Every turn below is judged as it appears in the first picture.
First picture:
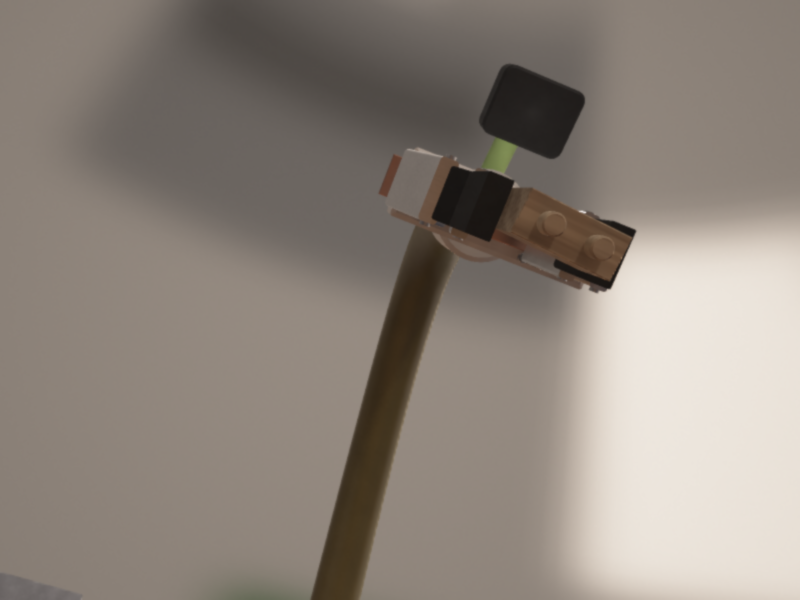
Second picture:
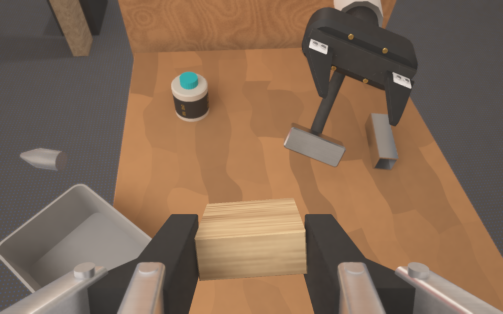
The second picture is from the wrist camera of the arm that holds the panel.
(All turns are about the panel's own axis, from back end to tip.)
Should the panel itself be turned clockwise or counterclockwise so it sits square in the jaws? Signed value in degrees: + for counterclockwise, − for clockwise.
4
